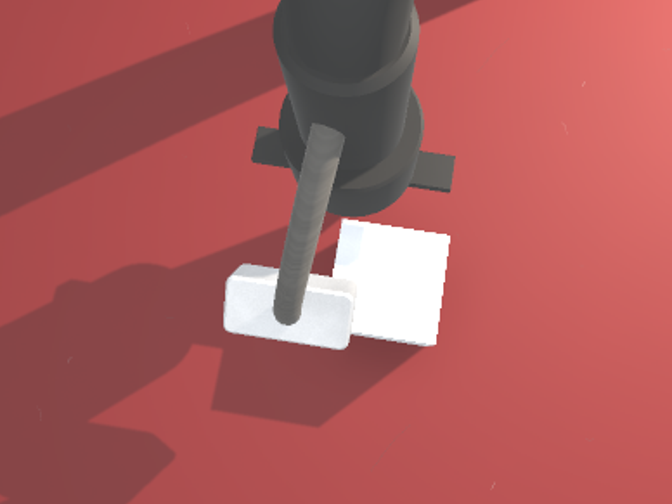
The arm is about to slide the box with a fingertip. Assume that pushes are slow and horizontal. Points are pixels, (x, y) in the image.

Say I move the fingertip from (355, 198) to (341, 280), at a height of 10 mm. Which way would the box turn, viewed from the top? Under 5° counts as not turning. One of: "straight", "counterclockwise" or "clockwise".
counterclockwise
